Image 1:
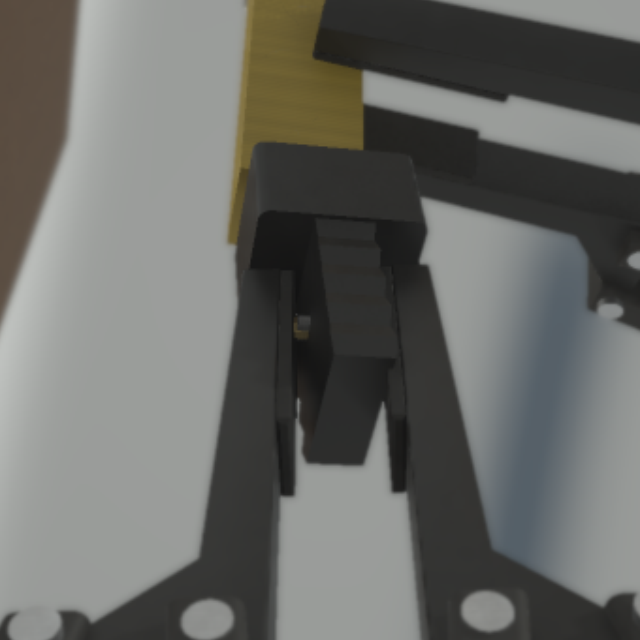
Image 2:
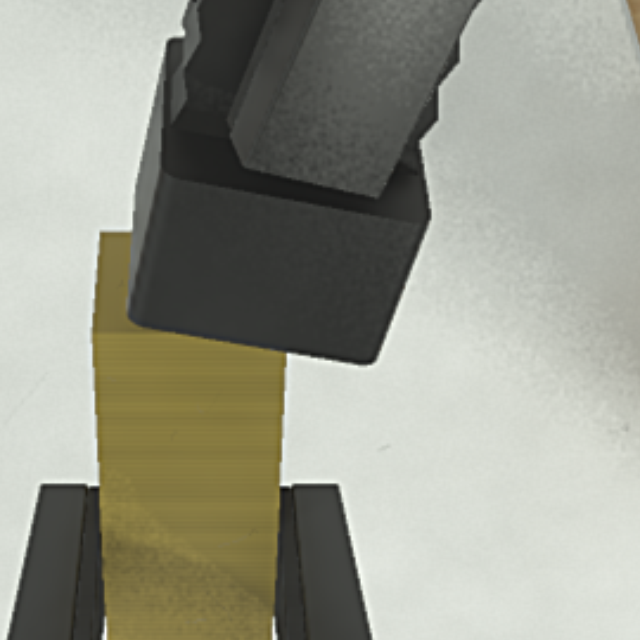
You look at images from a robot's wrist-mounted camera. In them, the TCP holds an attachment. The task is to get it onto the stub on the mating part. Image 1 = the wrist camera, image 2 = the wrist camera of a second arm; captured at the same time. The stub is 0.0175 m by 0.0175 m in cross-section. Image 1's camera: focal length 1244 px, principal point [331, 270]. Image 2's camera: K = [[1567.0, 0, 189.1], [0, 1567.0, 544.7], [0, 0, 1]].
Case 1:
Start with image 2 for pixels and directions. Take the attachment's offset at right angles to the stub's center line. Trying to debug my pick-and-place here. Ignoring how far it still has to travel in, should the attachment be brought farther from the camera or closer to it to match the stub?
Farther

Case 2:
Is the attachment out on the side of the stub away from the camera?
No

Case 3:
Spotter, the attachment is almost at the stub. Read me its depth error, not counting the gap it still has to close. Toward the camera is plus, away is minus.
+3.2 mm

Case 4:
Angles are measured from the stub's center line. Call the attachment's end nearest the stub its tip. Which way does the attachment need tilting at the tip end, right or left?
Right

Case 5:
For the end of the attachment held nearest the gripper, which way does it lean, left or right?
right

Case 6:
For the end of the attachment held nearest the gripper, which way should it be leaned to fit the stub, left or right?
left

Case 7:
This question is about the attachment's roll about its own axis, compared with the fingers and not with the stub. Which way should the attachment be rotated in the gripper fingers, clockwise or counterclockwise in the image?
Counterclockwise

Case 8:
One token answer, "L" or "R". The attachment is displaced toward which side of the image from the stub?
R

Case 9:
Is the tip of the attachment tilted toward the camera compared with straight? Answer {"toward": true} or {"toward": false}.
{"toward": false}

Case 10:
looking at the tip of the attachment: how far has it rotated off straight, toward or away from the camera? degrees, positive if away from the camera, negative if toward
+4°
